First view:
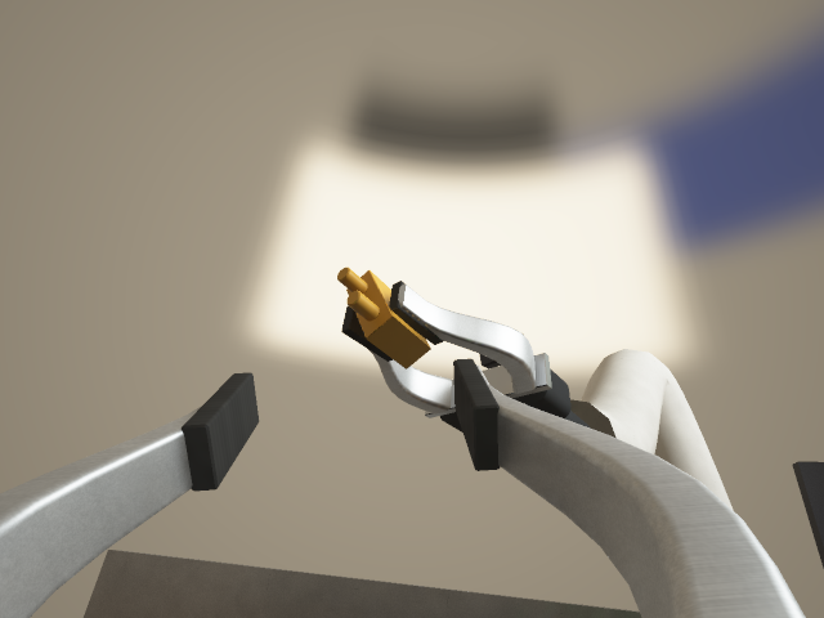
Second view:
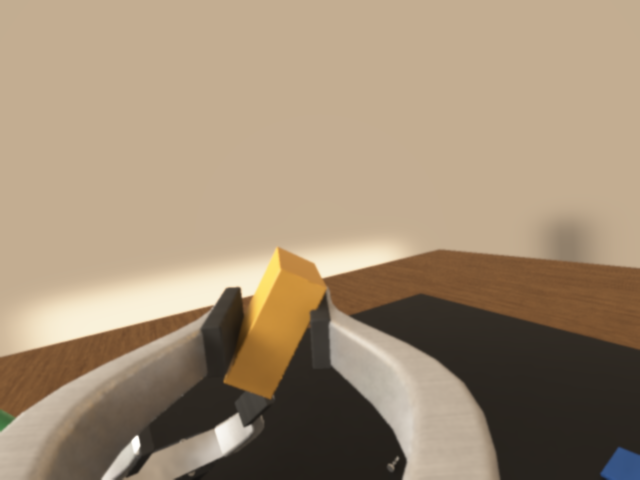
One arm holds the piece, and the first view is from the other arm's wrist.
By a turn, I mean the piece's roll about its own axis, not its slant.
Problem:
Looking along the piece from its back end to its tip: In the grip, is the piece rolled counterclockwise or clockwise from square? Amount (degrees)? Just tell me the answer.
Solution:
clockwise, 30°
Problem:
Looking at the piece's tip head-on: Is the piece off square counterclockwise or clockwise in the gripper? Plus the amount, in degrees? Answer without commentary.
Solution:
counterclockwise, 30°
